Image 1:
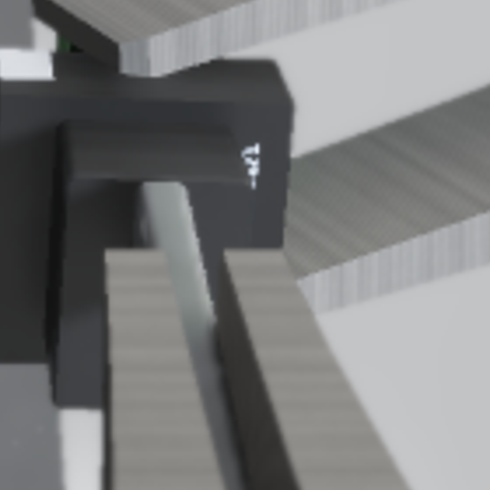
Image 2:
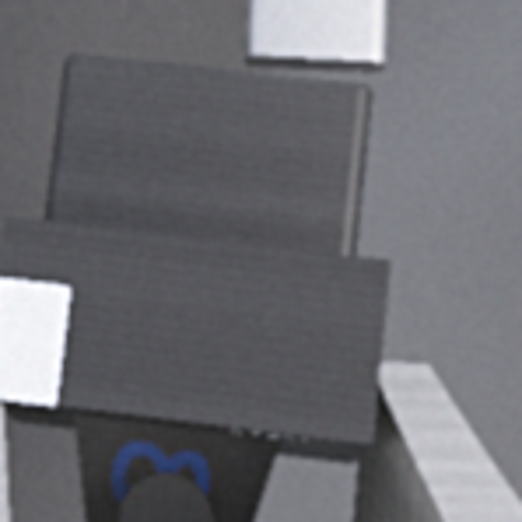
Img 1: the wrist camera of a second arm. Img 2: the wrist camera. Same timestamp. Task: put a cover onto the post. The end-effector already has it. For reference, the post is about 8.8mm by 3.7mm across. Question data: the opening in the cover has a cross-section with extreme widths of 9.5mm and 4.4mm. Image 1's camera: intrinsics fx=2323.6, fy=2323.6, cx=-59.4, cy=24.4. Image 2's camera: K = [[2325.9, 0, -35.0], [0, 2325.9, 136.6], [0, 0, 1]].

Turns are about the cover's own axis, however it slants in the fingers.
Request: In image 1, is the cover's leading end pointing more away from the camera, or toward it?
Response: Toward
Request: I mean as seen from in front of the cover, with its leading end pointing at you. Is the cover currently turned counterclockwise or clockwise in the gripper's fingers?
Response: Clockwise
